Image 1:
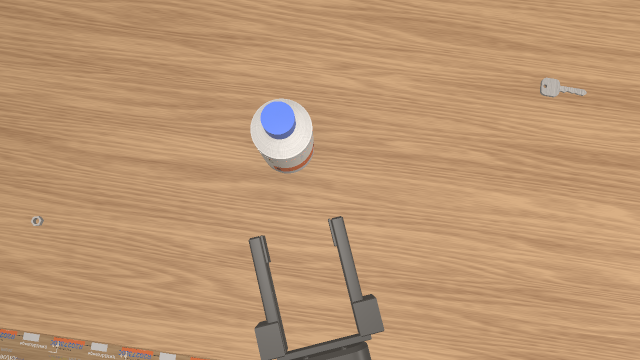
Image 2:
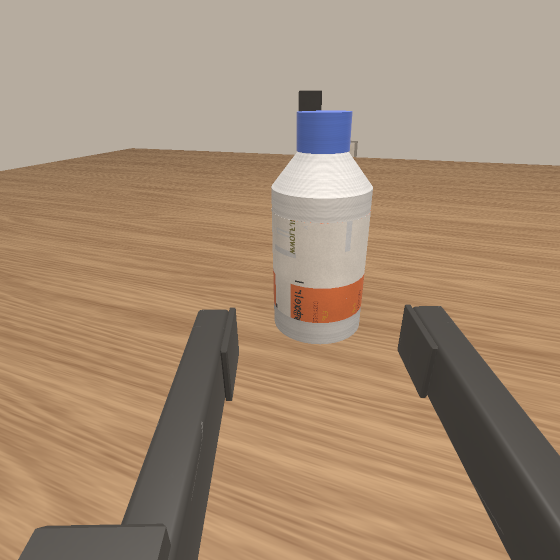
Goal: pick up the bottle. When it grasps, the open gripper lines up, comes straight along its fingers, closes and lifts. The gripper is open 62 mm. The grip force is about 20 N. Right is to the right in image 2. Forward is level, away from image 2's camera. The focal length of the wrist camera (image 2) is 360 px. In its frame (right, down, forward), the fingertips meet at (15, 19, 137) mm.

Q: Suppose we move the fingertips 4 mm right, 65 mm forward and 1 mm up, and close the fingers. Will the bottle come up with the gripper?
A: No.

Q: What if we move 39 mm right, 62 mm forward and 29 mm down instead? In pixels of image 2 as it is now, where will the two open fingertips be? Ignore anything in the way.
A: (321, 309) and (429, 307)
